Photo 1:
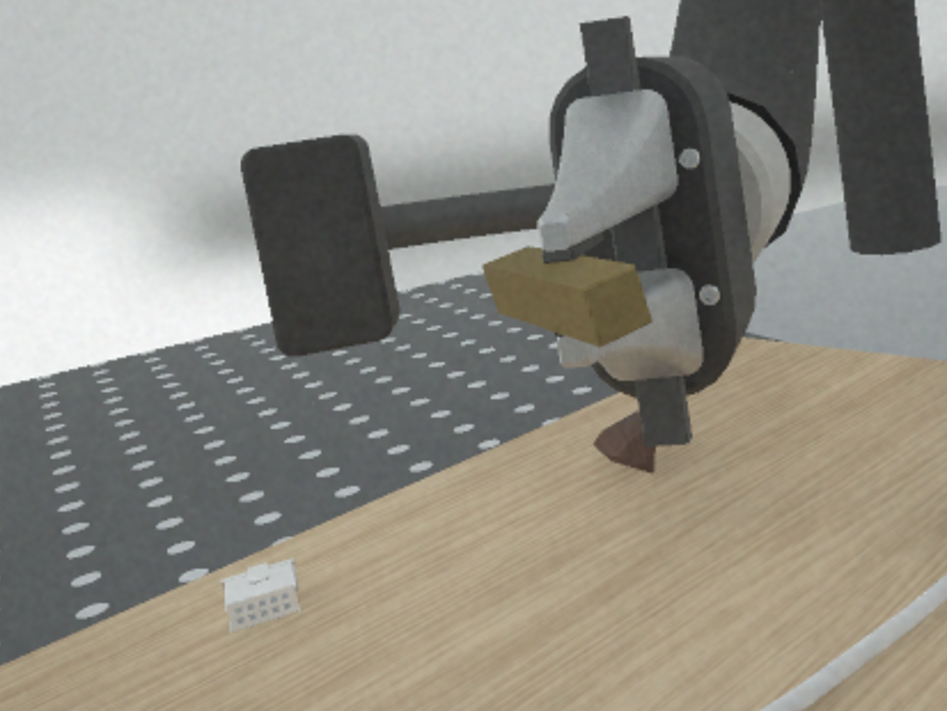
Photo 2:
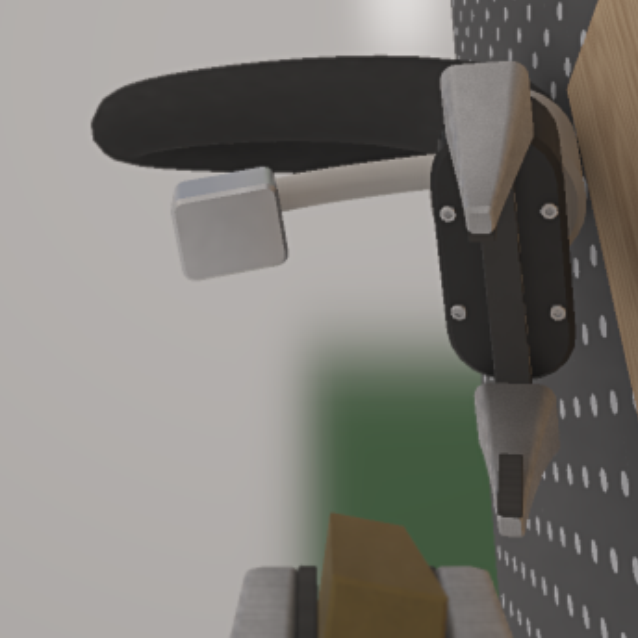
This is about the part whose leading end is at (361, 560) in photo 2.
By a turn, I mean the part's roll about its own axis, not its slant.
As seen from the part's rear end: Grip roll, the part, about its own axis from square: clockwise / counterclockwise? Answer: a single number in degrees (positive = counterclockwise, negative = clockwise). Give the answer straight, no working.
-9.6
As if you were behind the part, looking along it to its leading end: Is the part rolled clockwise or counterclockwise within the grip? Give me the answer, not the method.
clockwise
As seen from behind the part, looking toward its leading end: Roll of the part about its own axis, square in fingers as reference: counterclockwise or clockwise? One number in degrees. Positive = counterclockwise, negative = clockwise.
-9.6
